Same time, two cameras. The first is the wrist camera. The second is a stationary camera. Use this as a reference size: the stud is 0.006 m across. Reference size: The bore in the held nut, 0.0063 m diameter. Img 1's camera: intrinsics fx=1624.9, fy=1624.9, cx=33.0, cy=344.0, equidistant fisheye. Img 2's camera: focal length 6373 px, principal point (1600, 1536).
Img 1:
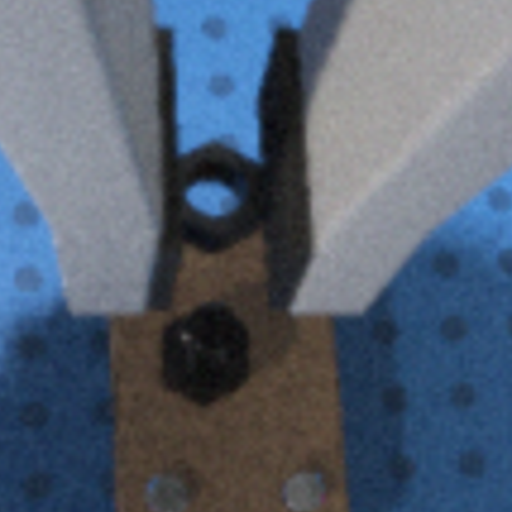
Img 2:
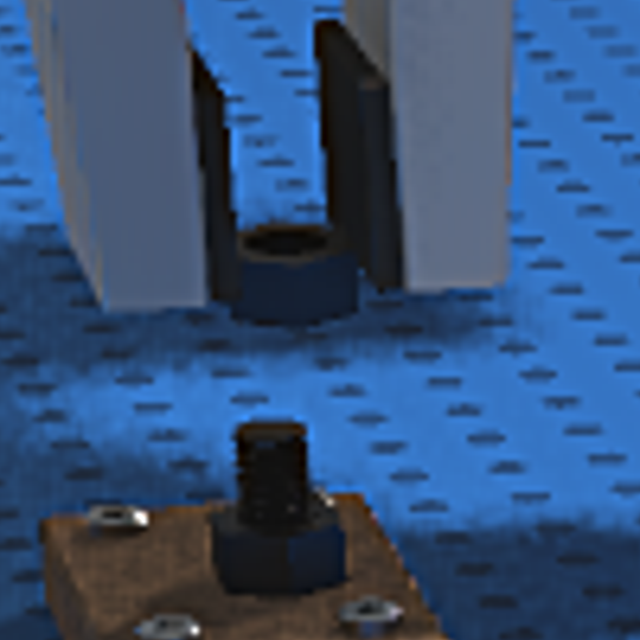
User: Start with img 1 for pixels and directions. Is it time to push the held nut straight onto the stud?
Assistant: Not yet. Swing the held nut's back end 2° towards the camera, pivoting on its bottom. Move the held nut 3 mm right and 8 mm towards the camera. Then push it straight on.
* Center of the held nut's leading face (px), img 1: (210, 209)
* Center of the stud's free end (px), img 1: (213, 326)
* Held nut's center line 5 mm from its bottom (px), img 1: (215, 187)
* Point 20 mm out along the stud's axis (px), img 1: (234, 252)
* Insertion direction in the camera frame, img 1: [0.00, 0.35, 0.94]
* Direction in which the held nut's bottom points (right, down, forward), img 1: [0.00, 0.38, 0.92]
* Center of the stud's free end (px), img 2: (269, 428)
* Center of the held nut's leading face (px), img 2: (290, 308)
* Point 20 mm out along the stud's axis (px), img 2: (251, 175)
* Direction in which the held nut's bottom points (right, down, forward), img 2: [-0.03, 0.87, 0.49]
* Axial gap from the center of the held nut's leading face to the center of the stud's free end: 12 mm
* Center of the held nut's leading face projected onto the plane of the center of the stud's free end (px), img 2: (301, 459)
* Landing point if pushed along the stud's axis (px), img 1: (199, 255)
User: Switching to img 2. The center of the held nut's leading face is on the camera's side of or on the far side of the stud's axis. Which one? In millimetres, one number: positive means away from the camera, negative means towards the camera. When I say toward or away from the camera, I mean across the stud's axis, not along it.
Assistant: -8
